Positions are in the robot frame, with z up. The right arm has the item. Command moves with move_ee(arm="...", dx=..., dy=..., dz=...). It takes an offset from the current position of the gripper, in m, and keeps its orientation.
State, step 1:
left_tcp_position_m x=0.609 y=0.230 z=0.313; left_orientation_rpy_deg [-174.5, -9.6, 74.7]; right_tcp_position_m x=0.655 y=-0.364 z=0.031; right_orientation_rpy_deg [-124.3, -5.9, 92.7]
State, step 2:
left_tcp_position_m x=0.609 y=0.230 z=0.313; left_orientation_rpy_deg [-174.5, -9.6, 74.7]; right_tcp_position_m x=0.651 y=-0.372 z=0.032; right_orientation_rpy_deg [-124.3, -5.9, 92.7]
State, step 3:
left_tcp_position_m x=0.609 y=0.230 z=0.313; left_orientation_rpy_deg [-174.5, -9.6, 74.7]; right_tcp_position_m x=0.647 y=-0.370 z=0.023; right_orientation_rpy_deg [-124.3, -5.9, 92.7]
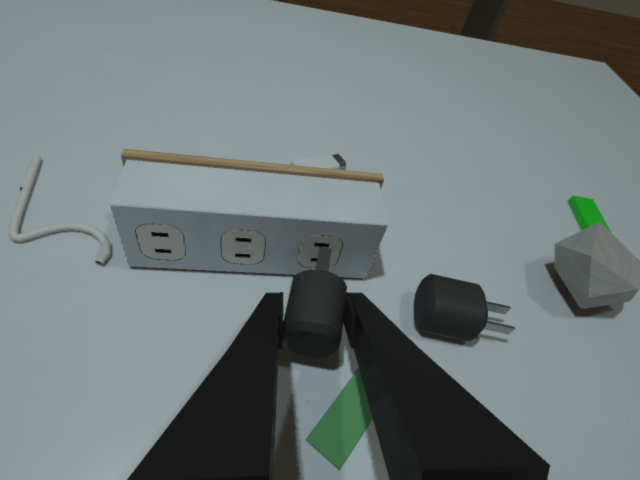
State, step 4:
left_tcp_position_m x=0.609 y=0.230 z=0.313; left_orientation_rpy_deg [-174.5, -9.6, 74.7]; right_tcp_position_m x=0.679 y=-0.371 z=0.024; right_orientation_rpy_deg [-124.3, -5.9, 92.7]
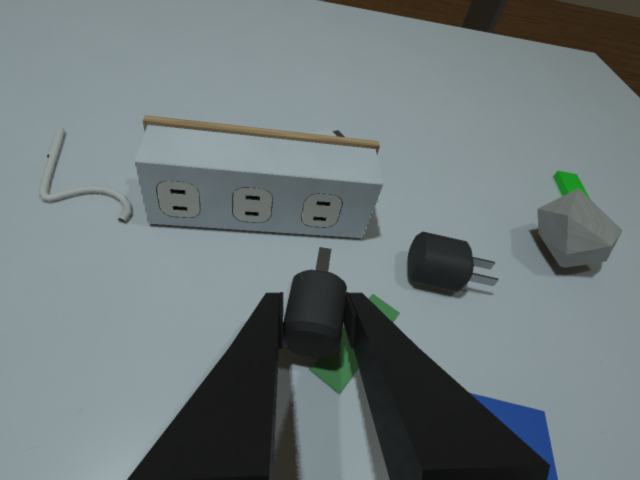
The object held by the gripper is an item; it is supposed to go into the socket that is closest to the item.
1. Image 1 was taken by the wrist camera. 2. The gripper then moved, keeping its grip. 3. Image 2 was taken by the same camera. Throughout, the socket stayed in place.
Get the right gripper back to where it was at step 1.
move_ee(arm="right", dx=-0.024, dy=0.007, dz=0.007)
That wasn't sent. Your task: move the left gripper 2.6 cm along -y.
move_ee(arm="left", dx=0.000, dy=-0.026, dz=0.000)
